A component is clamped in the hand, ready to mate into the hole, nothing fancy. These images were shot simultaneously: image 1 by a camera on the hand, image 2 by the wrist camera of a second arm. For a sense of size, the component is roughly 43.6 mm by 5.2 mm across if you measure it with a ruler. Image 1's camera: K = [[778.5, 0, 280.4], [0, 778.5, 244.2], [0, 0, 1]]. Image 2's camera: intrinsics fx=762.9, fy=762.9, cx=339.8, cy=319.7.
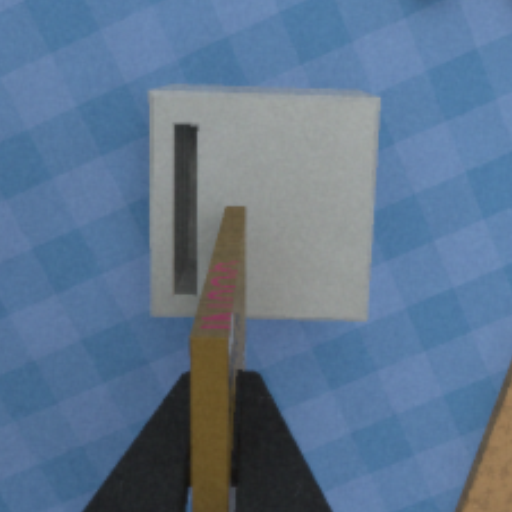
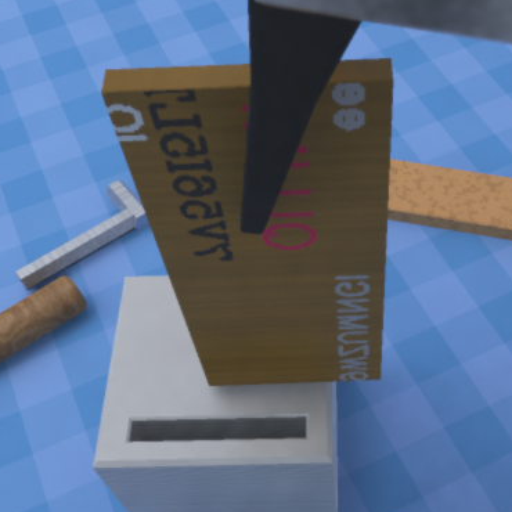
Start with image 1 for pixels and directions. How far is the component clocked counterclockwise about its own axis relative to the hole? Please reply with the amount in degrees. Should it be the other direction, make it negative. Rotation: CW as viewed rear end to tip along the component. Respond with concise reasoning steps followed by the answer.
Across its tip, its midline runs from (225, 289) to (245, 289)
Matched to the hole, that would run from (225, 288) to (245, 289)
So it's rolled about 1° counterclockwise
So: +1
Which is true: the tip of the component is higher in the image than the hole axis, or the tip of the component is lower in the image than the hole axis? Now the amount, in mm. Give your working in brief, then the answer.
Tip at (235, 289), hole at (185, 212)
Gap along the axis ≈ 2.7 mm
Pushed straight in, it lands at (236, 286)
Its miss has a component of 73.8 px toward the bottom of the picture
Scale that way ≈ 3.76 px/mm
Offset = 73.8 / 3.76 = 19.6 mm
So: 19.6 mm lower
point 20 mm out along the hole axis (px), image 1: (176, 229)
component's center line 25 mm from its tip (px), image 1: (231, 320)
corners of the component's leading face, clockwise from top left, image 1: (225, 205), (246, 206), (245, 368), (225, 368)
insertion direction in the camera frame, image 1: [-0.02, -0.23, 0.97]
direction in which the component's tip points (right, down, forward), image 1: [-0.02, -0.23, 0.97]
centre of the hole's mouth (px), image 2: (218, 428)
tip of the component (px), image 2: (294, 374)
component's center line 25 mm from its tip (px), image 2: (286, 322)
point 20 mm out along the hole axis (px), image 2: (203, 391)
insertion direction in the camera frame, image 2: [0.02, 0.53, 0.85]
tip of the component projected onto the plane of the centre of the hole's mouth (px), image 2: (295, 379)
